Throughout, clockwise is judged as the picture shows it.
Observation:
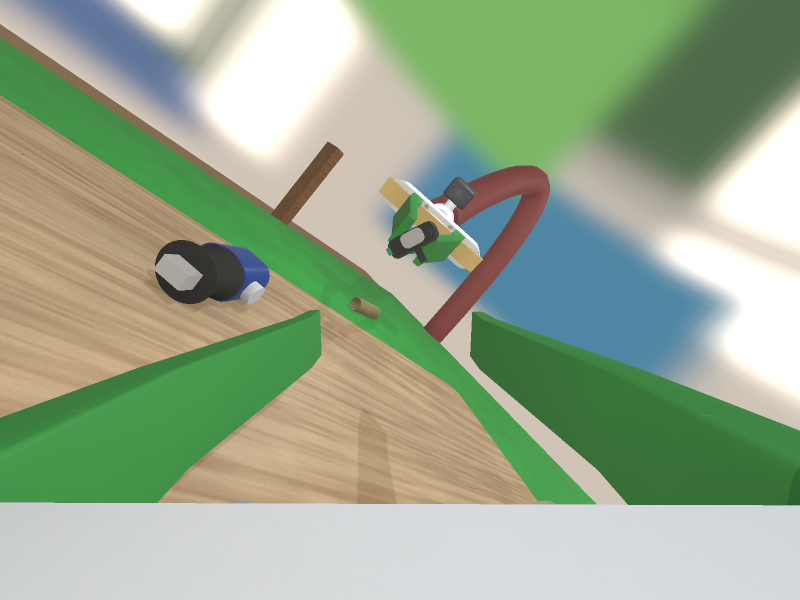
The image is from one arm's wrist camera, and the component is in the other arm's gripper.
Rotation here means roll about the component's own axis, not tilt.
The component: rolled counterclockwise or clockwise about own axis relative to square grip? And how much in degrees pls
22° clockwise
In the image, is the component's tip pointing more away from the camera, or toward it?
Toward
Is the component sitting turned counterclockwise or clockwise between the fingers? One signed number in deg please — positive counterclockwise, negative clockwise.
-22
